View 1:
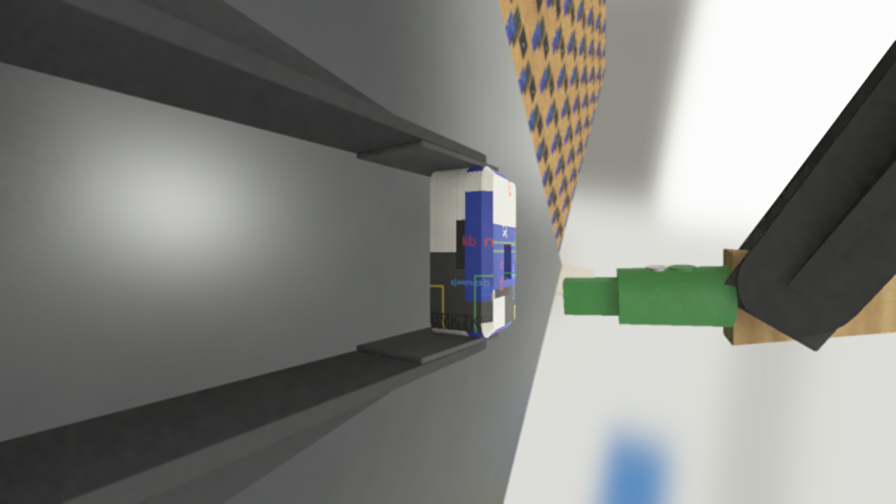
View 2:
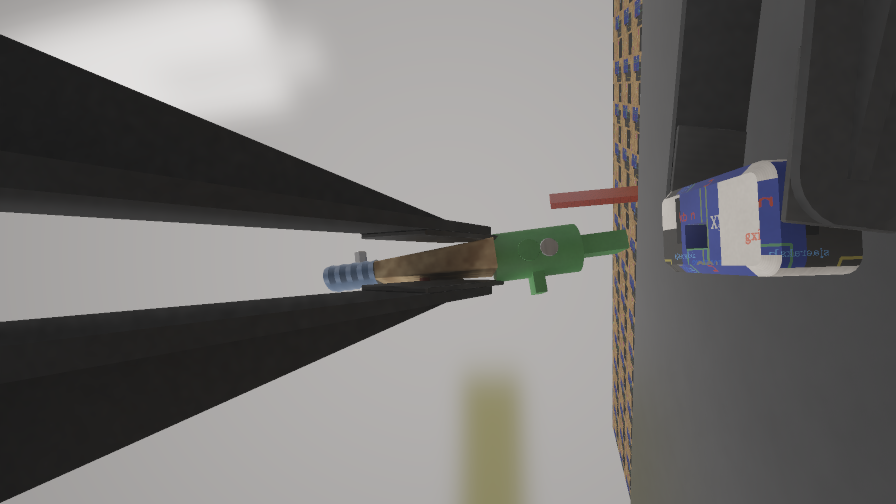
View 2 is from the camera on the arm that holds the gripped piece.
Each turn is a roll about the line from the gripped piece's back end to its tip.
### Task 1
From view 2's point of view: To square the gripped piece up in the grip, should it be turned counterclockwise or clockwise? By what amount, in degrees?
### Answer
Clockwise, 9°
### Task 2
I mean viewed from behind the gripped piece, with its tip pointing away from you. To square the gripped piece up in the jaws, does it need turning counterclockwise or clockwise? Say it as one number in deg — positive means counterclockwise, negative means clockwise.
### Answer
-9
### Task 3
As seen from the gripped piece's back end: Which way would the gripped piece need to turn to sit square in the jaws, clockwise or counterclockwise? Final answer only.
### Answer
Clockwise
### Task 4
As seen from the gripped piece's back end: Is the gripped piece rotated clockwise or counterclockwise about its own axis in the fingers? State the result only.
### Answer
Counterclockwise
